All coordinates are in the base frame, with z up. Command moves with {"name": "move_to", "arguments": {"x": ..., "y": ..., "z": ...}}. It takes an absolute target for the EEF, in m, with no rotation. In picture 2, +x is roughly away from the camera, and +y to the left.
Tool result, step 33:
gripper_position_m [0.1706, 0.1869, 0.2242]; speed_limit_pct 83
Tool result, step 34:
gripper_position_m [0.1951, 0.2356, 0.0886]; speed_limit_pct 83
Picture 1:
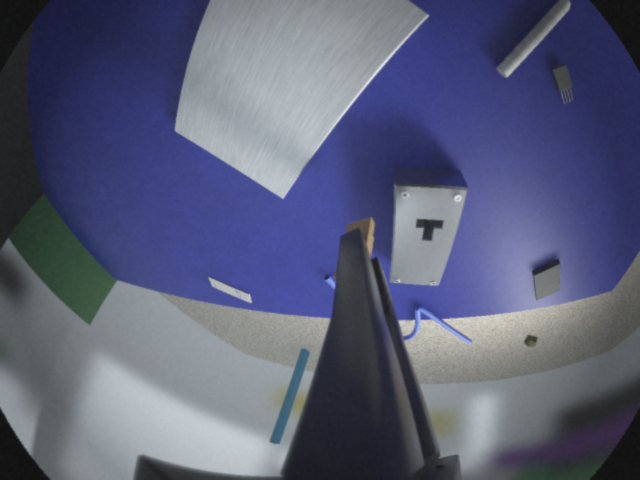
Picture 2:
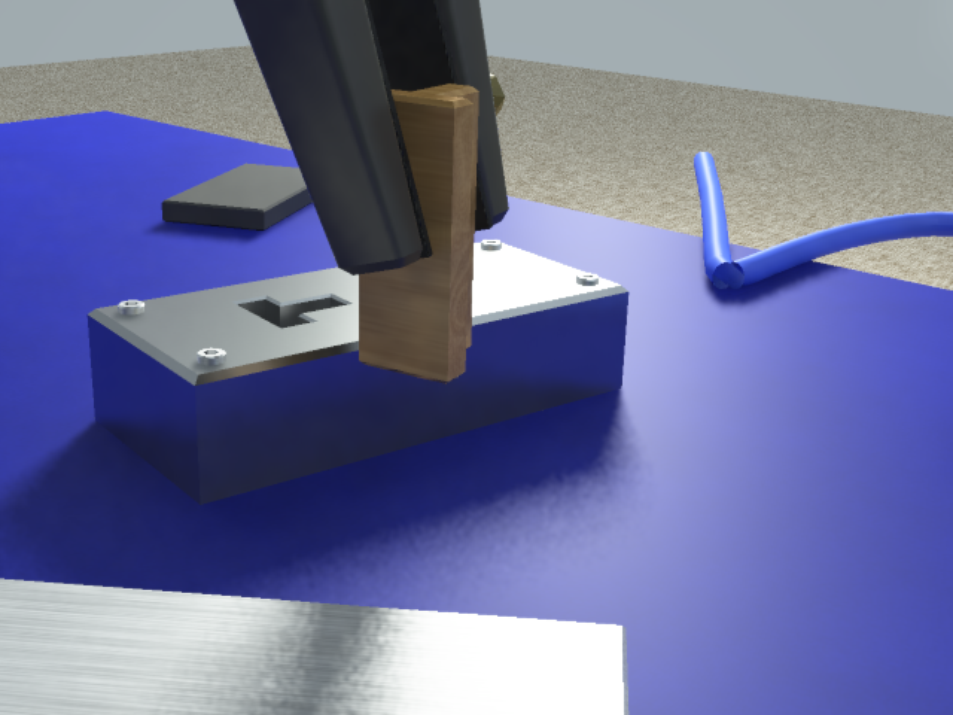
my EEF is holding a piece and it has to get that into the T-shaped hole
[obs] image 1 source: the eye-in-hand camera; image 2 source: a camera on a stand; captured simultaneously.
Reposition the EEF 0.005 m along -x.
{"name": "move_to", "arguments": {"x": 0.1901, "y": 0.2356, "z": 0.0886}}
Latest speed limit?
83%
